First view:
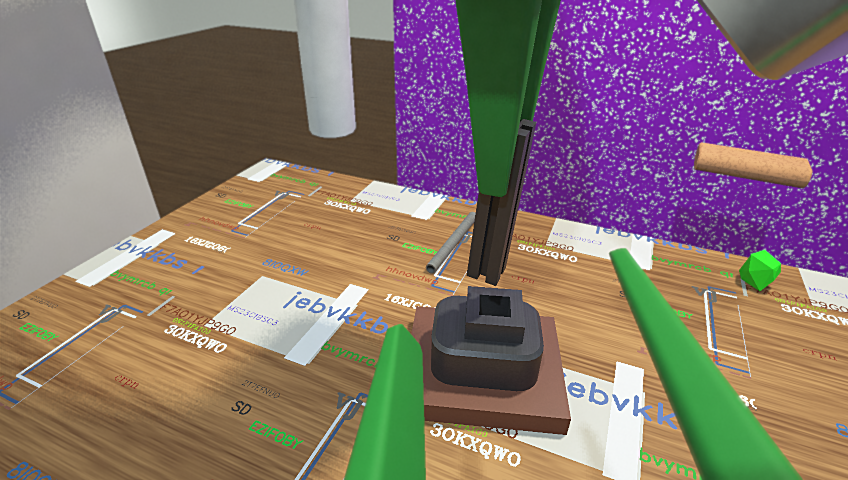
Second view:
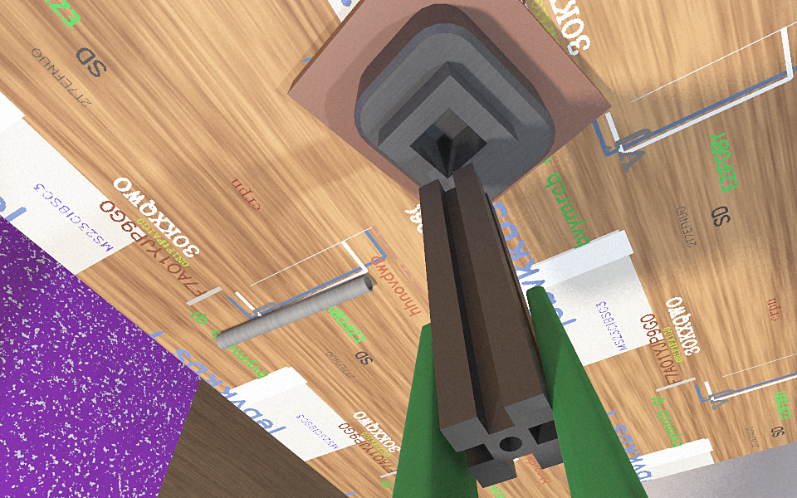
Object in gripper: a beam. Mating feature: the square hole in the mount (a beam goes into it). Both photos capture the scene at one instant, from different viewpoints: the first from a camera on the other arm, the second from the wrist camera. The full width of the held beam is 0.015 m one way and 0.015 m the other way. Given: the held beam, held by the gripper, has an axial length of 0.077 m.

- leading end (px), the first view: (486, 271)
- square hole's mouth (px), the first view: (494, 305)
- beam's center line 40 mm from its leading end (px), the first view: (498, 203)
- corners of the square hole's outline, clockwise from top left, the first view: (479, 294), (510, 296), (511, 317), (479, 314)
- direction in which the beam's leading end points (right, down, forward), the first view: [-0.05, 0.79, 0.61]
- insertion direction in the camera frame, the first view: [-0.01, 0.84, 0.55]
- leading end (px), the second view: (457, 198)
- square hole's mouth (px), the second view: (448, 144)
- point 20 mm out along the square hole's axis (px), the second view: (454, 181)
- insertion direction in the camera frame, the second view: [0.00, -0.61, 0.79]
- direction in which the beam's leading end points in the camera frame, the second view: [-0.01, -0.53, 0.85]
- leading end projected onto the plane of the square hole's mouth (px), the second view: (452, 166)
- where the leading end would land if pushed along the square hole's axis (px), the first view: (483, 299)
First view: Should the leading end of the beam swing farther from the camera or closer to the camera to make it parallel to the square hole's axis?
closer
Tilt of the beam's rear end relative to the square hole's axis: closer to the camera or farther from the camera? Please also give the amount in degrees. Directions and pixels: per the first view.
closer, 4°
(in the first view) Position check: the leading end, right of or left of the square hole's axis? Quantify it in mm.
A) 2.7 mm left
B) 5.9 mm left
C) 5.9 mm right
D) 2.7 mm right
B
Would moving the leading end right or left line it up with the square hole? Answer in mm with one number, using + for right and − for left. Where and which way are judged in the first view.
5.9
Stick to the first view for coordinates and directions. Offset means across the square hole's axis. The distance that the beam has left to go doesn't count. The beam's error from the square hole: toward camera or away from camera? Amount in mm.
Away from camera, 3.5 mm.
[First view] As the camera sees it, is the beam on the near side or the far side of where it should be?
the far side
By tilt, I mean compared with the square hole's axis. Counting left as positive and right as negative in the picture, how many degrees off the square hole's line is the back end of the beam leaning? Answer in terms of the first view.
-4°
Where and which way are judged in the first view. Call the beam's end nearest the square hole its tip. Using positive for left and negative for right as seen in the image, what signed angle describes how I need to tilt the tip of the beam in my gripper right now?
-4°
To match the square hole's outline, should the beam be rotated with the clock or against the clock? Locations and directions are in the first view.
against
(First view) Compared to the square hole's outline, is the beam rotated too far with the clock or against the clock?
with
